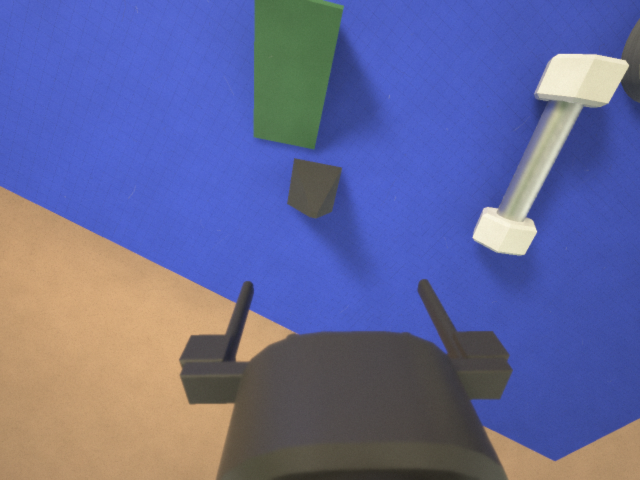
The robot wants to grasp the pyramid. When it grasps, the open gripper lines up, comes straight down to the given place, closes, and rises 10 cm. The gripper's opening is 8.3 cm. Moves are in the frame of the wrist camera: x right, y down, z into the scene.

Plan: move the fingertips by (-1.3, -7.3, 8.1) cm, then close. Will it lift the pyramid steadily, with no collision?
No

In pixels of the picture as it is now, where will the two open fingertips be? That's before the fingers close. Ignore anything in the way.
(260, 177) and (366, 176)

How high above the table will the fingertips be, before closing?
5.4 cm
